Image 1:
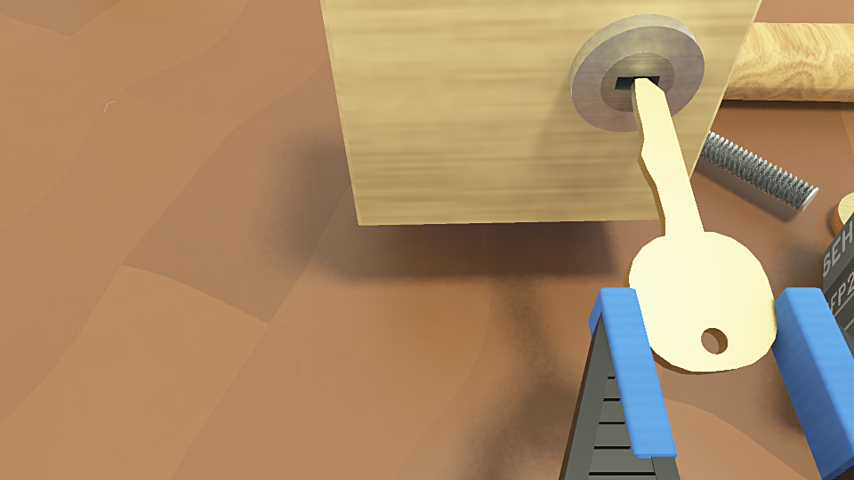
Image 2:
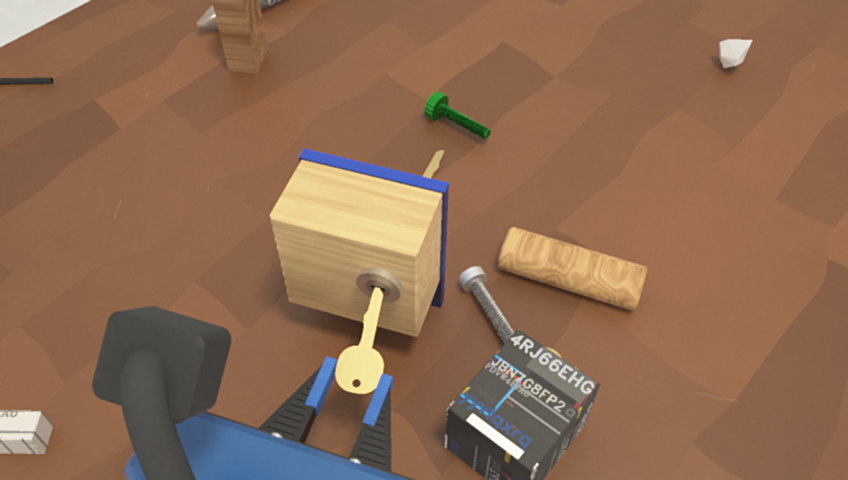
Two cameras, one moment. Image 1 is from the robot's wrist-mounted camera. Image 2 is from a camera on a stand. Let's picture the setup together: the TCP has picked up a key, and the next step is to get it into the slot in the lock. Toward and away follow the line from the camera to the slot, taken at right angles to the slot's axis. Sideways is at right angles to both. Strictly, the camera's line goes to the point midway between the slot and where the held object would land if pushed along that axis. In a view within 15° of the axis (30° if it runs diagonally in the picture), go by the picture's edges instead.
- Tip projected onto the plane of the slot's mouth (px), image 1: (637,80)
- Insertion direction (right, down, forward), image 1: [0.00, -0.77, 0.64]
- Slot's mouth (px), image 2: (378,288)
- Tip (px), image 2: (377,288)
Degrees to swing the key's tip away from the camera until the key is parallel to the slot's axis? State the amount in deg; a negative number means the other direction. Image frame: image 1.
20
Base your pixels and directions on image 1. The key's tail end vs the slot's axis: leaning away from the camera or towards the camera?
Away
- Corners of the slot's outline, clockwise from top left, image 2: (370,284), (385,288), (385,291), (370,287)
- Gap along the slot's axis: 0.06 cm
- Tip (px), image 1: (638,82)
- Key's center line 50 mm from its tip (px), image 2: (354,393)
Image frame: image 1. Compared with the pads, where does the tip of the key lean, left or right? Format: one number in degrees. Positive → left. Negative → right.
7
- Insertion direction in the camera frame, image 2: [0.31, -0.74, 0.60]
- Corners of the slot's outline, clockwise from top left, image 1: (617,76), (660,75), (656,89), (614,90)
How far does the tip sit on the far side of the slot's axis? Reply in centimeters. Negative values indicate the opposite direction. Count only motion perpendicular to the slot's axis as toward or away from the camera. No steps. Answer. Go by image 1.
-0.06
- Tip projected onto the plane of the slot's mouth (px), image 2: (378,287)
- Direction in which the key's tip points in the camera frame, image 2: [0.19, -0.93, 0.33]
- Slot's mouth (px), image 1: (636,83)
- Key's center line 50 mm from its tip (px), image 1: (717,371)
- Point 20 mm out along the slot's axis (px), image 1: (663,163)
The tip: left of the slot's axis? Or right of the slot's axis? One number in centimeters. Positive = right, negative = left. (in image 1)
0.03
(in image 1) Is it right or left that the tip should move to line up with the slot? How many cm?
Left, 0.03 cm
